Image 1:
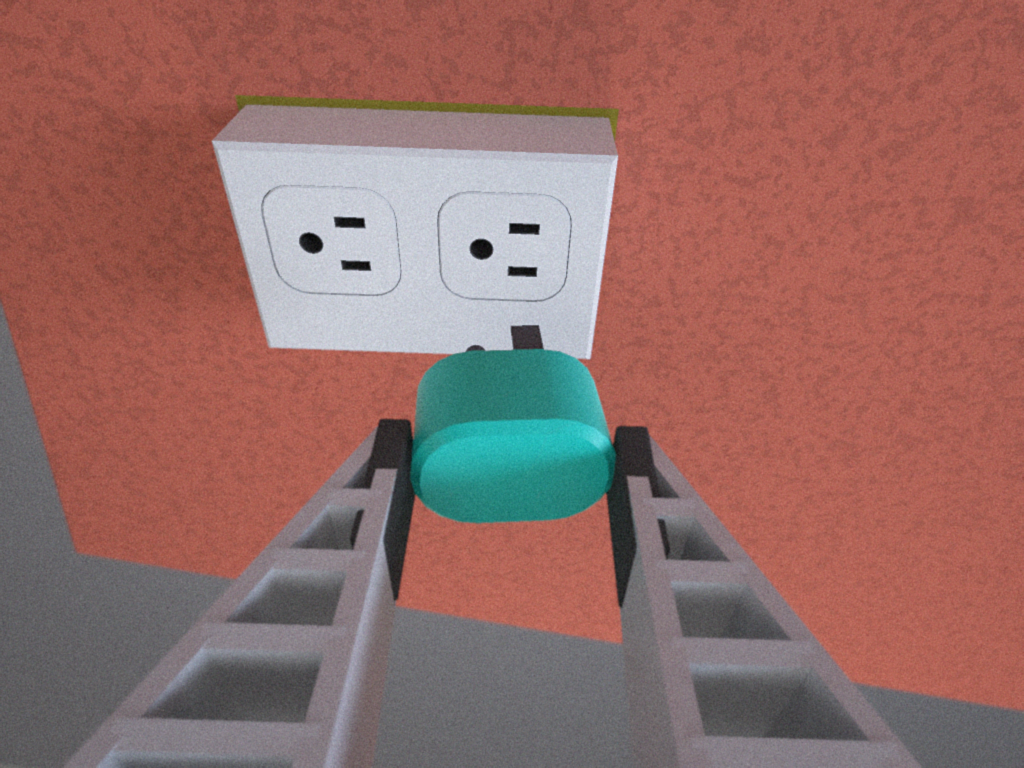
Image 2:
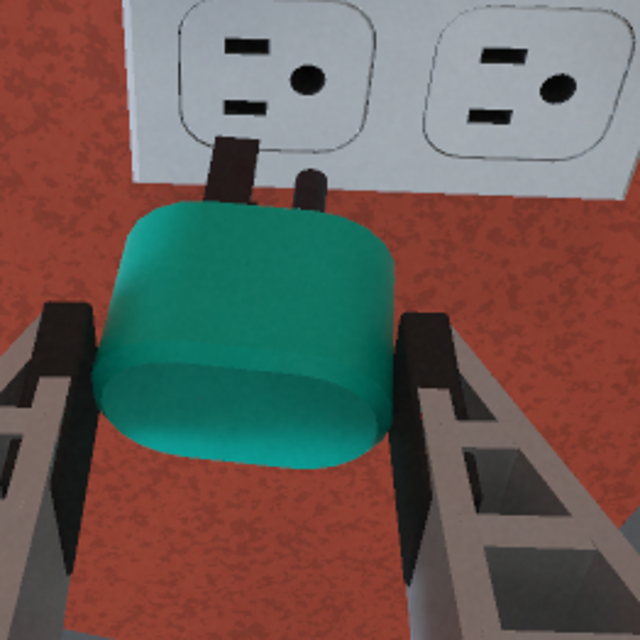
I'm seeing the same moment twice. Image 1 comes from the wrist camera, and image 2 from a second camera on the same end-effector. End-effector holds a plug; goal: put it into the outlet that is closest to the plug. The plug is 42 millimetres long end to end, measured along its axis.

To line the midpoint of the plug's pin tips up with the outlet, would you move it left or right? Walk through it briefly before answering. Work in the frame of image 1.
Tip at (501, 351), outlet at (503, 250)
Gap along the axis ≈ 35.6 mm
Pushed straight in, it lands at (506, 269)
Its miss has a component of 3.3 px right
Scale that way ≈ 3.77 px/mm
Offset = 3.3 / 3.77 = 0.9 mm
Answer: Left
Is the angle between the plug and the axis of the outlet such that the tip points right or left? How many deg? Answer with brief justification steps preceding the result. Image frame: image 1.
Tip at (501, 351)
30 mm back along its center line: (510, 436)
If it were straight, that would be at (496, 448)
The difference has a component of 13.4 px right
At about 5.21 px/mm, that's 13.4 / 5.21 = 2.6 mm
Its back end leans asin(2.6 / 30) = 5° that way, so its tip points left
Answer: Left, 5 degrees
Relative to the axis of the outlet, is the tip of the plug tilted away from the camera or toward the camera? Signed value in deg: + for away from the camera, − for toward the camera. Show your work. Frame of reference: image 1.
If it were straight, the plug would be seen about 39° from end-on
It's seen about 32° from end-on
Its back end leans 39 - 32 = 7° toward the camera, so its tip points away from the camera
Answer: 7
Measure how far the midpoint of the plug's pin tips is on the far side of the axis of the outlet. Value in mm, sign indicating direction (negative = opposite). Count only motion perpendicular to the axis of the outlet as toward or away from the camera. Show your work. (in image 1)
Image 1: tip at (501, 351), outlet at (503, 250)
Image 2: tip at (272, 174), outlet at (274, 79)
Let g be the gap along the axis, d the offset away from image 1's camera, and s the offset to the right in image 1
s ≈ 0.9 mm
In image 1 it looks 22.7 mm out along the axis: 0.5 g + 0.87 d = 22.7
In image 2 it looks 14.0 mm out along the axis: 0.53 g - 0.84 d - 0.07 s = 14.0
Solving: g = 35.5 mm, d = 5.7 mm
Answer: 5.7
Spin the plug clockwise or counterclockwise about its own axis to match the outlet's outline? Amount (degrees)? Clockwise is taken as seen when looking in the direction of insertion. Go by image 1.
0 degrees
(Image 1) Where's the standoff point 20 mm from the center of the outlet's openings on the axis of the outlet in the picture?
(501, 292)
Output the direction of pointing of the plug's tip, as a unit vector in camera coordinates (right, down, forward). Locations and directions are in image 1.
[-0.07, -0.57, 0.82]
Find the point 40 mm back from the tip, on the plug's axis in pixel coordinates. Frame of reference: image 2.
(240, 402)
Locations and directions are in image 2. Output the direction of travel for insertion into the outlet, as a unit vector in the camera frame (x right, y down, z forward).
[0.02, -0.67, 0.75]
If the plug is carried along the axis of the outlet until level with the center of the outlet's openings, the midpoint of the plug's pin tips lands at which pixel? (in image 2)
(272, 50)
